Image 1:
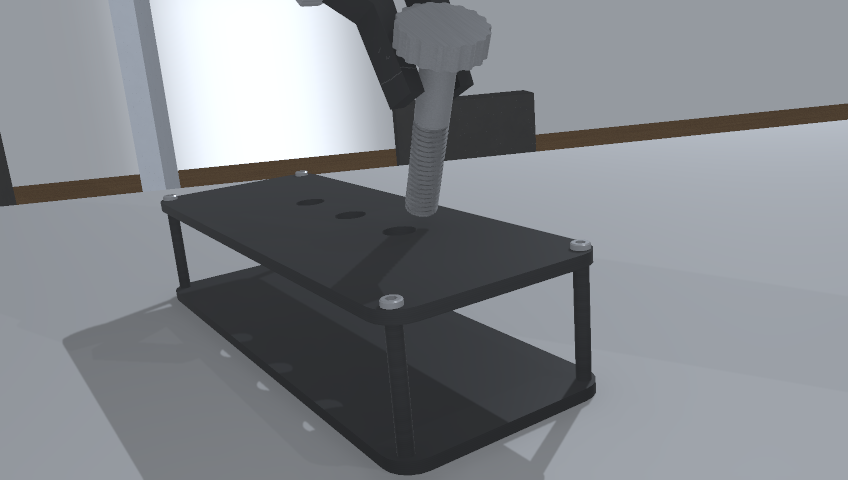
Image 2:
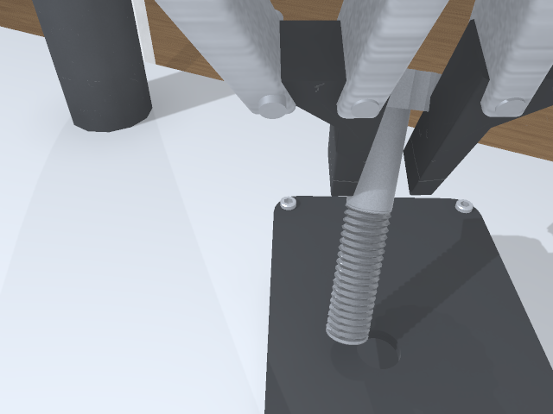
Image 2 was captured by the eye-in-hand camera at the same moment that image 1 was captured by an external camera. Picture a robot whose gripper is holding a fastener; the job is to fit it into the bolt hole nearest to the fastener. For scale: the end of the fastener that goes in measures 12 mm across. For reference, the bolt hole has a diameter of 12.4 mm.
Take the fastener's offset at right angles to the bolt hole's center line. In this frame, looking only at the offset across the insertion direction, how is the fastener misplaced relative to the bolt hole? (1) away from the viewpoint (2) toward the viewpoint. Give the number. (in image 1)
1
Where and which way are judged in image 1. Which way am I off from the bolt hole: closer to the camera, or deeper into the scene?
Deeper into the scene.
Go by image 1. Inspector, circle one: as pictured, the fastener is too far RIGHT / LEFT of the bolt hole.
Right
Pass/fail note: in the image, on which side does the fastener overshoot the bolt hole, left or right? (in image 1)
Right
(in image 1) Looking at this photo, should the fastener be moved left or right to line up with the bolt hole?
It should be moved left.
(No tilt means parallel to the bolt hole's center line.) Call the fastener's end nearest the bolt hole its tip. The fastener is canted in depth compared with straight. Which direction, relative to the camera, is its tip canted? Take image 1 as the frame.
Away from the camera
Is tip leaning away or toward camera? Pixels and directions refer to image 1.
away
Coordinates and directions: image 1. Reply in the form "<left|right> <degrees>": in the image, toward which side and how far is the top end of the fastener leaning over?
right 9
